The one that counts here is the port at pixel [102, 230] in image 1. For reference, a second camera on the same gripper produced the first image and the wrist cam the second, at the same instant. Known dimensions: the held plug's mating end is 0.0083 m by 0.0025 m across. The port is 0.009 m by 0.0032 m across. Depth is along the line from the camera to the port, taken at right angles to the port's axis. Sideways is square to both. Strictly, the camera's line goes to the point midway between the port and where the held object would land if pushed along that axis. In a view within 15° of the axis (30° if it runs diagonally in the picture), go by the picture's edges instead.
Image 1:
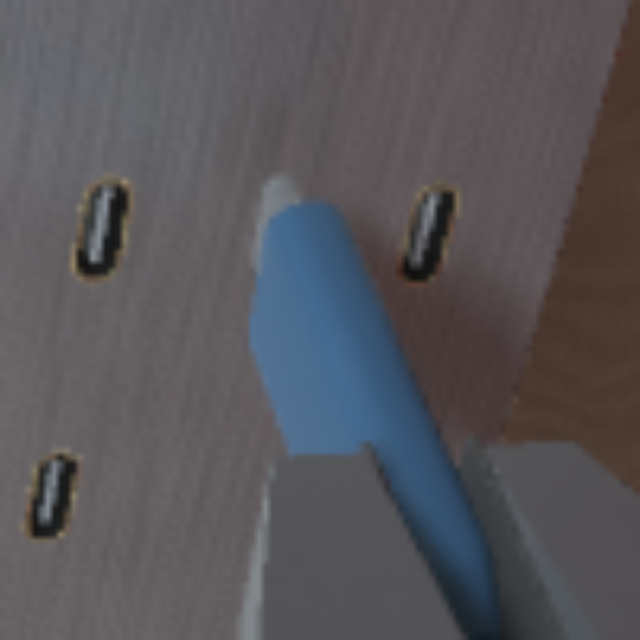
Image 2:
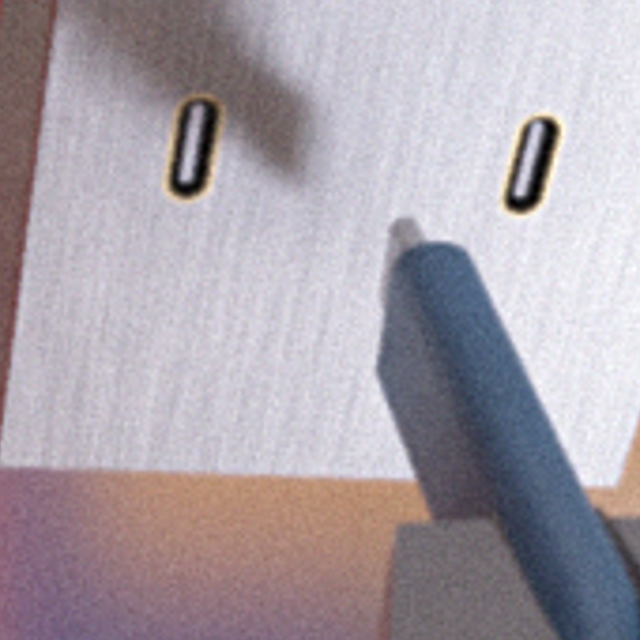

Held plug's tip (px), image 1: (272, 220)
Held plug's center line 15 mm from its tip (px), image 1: (323, 345)
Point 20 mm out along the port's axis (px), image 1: (157, 394)
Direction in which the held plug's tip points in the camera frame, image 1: [-0.08, -0.51, 0.85]
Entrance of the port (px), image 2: (531, 165)
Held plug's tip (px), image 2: (398, 260)
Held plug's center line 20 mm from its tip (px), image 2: (470, 425)
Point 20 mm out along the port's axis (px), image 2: (610, 319)
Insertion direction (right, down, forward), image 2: [-0.06, -0.52, 0.85]
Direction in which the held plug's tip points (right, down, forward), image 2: [-0.08, -0.51, 0.85]
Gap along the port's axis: 6.1 mm
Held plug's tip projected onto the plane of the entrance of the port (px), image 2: (380, 215)
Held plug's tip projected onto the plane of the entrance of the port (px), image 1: (252, 175)

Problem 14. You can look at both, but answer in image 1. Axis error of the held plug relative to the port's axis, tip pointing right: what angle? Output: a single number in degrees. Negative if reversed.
1

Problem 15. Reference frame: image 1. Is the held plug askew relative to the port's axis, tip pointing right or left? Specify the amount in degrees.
1 degree right

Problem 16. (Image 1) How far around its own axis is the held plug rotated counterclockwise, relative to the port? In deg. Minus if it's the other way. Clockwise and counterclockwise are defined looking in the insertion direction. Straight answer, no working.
3

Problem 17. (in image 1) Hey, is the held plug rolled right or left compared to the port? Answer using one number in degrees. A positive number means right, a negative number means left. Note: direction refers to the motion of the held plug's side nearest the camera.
-3

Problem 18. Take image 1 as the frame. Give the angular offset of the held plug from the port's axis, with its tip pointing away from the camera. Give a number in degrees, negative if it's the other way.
0
